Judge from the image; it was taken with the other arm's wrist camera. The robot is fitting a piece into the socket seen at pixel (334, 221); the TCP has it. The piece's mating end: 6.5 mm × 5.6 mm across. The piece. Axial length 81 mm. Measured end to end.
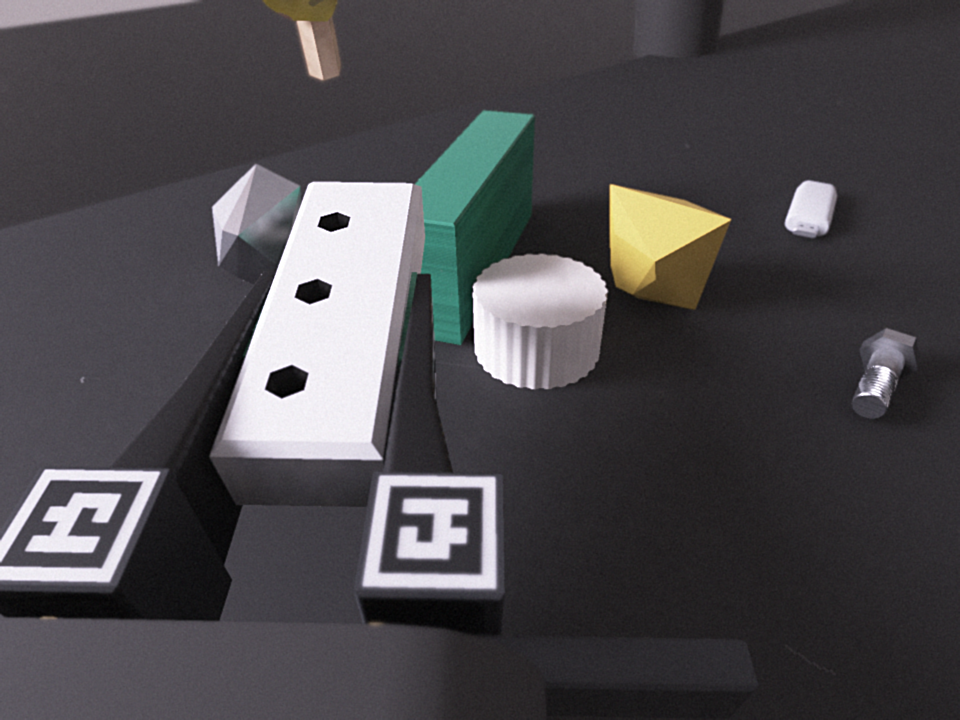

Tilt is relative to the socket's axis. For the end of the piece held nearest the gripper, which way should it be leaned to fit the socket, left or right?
right
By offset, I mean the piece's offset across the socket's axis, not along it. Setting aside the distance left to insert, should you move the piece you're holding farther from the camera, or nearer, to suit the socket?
Nearer
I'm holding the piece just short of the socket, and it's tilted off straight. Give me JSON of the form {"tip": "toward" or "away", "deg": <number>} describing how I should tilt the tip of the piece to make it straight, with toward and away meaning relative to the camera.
{"tip": "toward", "deg": 11}
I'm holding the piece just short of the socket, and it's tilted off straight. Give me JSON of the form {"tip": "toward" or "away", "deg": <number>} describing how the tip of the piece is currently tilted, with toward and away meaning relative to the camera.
{"tip": "away", "deg": 11}
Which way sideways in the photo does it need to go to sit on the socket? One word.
left
